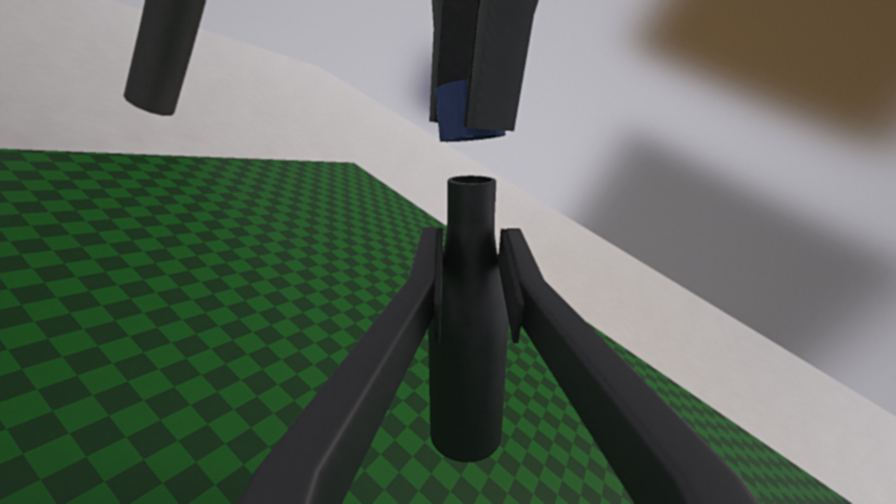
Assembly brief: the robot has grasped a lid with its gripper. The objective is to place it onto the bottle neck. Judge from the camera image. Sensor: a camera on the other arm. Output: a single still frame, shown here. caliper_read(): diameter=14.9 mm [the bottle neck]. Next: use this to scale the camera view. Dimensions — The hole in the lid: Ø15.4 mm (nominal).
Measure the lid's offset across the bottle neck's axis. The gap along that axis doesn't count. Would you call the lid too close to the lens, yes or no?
No

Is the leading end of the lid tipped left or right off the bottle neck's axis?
Right

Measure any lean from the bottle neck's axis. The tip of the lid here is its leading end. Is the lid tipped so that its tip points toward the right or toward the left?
Its tip points toward the right.

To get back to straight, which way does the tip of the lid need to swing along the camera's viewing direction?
Away from the camera

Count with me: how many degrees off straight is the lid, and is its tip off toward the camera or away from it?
10 degrees, toward the camera.
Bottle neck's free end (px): [471, 179]
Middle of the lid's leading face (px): [472, 138]
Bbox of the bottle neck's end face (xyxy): [447, 175, 496, 184]
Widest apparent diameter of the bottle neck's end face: 49 px
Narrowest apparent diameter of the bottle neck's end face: 9 px
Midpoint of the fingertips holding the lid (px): [467, 126]
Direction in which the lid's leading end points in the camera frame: [0.08, 0.98, 0.20]

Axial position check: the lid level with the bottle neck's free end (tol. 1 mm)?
No
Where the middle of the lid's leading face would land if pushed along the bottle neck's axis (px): [471, 177]
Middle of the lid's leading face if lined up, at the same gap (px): [472, 139]
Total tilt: 11 deg
